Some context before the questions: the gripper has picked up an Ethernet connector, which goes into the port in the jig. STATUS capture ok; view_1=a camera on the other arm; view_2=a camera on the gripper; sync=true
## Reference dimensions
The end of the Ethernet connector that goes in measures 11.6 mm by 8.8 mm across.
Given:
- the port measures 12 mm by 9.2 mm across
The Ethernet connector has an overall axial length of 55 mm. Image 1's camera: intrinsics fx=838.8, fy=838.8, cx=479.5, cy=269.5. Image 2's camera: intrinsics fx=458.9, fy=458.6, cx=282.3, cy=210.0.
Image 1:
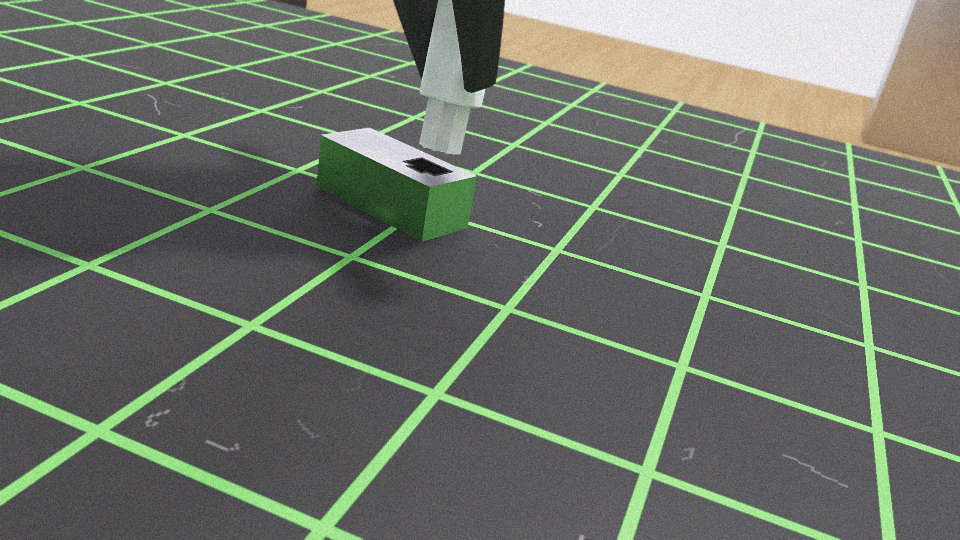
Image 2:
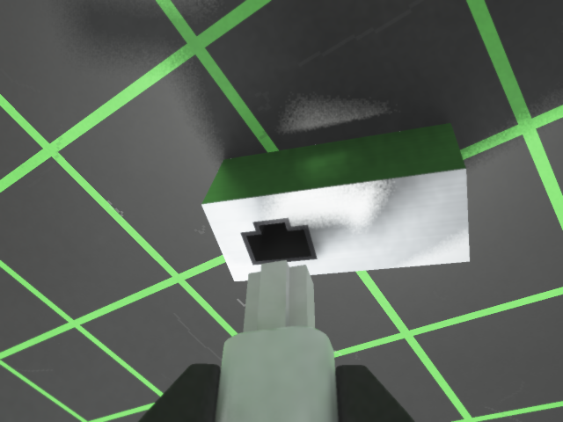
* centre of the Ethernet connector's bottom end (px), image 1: x=439, y=149
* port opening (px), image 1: x=428, y=166
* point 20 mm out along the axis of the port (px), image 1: x=437, y=102
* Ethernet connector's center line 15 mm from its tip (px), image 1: x=449, y=101
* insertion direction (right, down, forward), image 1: [-0.17, 0.89, 0.43]
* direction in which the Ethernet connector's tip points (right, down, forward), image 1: [-0.22, 0.94, 0.24]
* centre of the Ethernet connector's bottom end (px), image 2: x=281, y=277
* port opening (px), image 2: x=278, y=245
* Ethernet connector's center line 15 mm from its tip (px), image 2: x=279, y=347
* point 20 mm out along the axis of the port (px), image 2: x=260, y=323
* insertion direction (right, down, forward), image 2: [0.14, -0.59, 0.80]
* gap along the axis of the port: 4.8 mm
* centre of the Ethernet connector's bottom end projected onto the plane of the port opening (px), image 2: x=284, y=261
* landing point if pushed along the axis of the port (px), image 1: x=437, y=164
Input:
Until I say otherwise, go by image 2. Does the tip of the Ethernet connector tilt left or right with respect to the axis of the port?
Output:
left
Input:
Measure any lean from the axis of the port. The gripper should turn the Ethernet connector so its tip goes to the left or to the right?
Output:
So the tip goes to the right.
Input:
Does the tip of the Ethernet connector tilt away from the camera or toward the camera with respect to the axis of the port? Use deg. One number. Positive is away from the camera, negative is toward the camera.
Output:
-8
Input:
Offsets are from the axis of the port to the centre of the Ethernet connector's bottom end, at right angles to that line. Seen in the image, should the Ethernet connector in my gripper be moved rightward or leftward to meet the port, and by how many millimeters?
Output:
Leftward, 1.9 mm
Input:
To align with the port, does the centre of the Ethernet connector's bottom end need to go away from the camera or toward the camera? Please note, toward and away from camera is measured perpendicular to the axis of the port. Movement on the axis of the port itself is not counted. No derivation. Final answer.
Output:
toward
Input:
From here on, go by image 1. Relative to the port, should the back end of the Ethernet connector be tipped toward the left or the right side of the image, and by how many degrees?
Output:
Toward the left side, 3 degrees
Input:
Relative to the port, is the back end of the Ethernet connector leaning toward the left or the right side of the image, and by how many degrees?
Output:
Toward the right side, 3 degrees
